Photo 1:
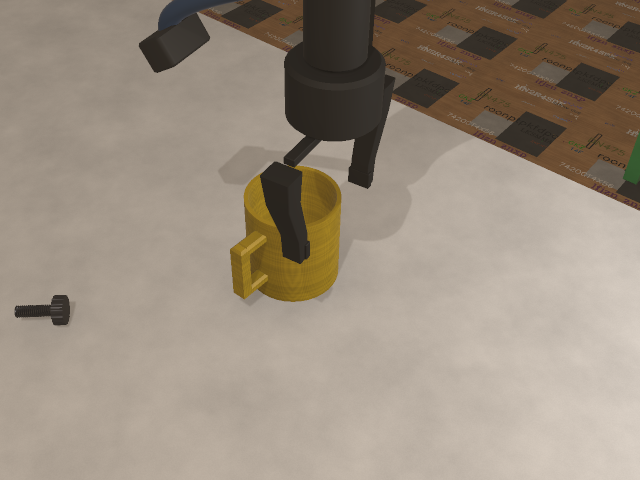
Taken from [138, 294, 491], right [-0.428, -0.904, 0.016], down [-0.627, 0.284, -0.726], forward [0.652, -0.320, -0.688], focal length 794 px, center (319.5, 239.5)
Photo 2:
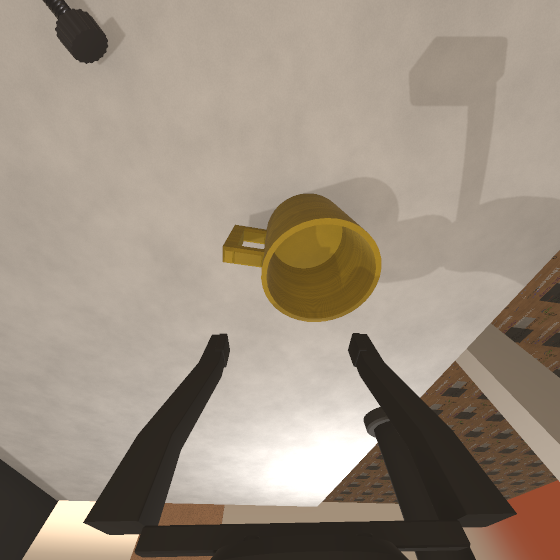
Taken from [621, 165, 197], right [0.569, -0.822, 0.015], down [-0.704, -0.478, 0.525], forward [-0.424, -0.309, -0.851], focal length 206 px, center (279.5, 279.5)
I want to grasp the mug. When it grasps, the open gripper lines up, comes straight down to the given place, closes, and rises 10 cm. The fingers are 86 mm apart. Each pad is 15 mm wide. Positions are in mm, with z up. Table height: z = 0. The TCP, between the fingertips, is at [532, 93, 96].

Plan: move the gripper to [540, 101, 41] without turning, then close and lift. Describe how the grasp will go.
A finger hits the mug on the way in.

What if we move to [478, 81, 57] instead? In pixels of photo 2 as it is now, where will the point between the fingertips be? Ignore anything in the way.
[265, 347]

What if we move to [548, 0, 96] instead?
[392, 374]

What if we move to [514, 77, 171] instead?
[303, 503]

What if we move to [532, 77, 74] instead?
[303, 328]

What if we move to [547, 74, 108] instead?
[327, 354]

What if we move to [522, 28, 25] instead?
[327, 320]

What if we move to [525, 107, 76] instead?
[267, 320]

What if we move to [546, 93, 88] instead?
[300, 322]
